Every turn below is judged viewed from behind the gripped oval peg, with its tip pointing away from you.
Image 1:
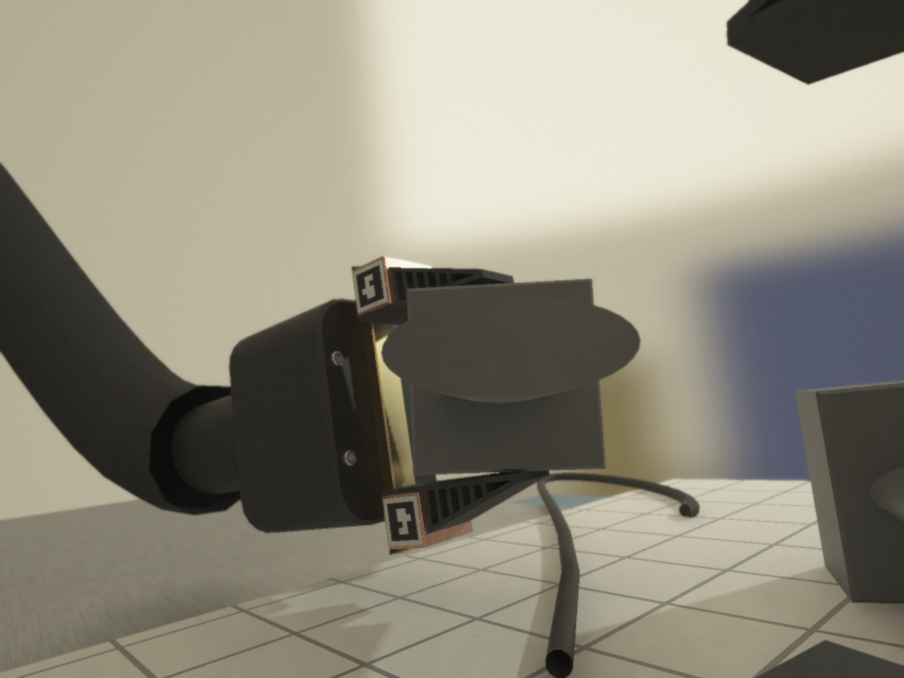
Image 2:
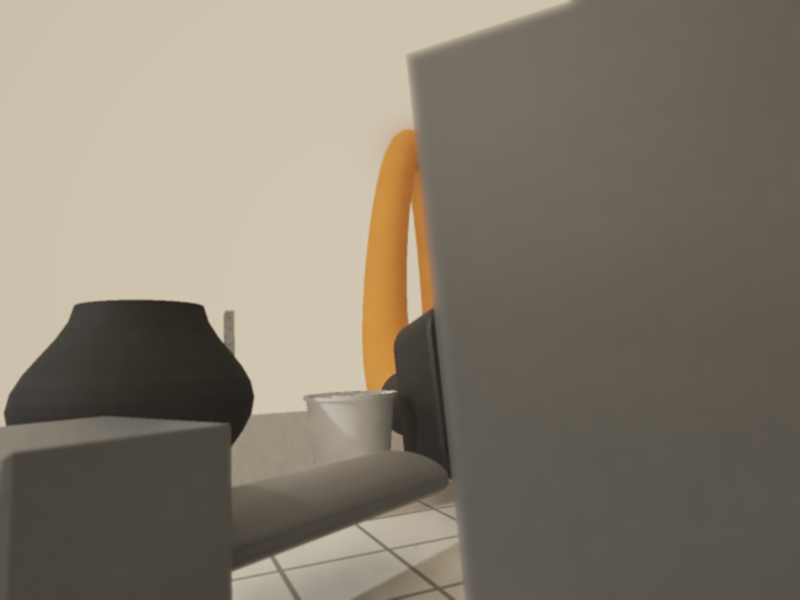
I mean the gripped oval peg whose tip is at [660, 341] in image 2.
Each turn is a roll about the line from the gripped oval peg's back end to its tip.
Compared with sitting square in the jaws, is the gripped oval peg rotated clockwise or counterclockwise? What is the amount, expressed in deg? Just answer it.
7 degrees counterclockwise
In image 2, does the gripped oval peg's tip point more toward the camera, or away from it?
away
